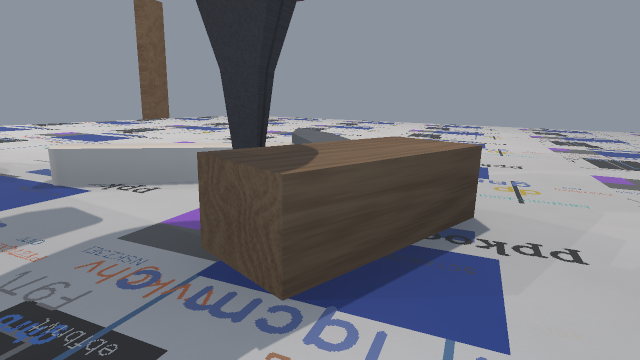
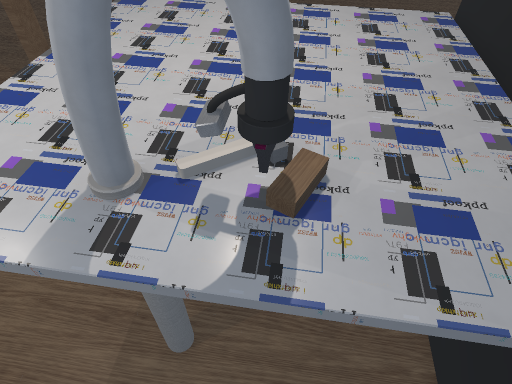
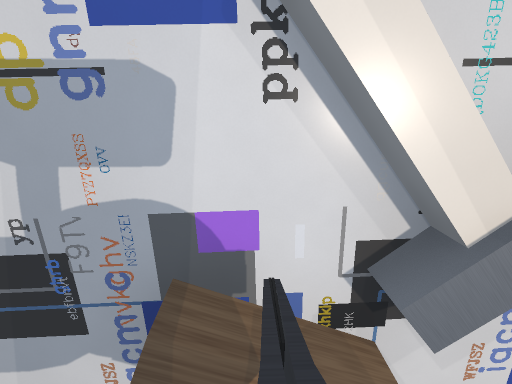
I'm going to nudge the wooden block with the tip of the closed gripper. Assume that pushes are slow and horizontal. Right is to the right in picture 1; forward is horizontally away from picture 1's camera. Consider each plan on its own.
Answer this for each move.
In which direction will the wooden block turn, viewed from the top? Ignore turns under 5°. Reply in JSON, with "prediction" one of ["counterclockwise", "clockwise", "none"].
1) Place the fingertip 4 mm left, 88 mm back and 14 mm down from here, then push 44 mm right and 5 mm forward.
{"prediction": "counterclockwise"}
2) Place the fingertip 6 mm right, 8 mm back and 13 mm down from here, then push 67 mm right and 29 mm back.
{"prediction": "counterclockwise"}
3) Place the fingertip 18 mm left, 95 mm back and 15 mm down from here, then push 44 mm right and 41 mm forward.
{"prediction": "none"}
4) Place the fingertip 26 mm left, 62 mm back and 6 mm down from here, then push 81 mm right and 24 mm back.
{"prediction": "counterclockwise"}
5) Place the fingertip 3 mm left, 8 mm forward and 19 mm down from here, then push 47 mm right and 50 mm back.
{"prediction": "counterclockwise"}
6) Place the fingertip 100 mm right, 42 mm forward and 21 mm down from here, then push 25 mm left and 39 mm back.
{"prediction": "none"}
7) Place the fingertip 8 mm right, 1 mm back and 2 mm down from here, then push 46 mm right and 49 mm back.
{"prediction": "counterclockwise"}
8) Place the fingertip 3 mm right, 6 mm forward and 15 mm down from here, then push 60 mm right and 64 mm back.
{"prediction": "counterclockwise"}
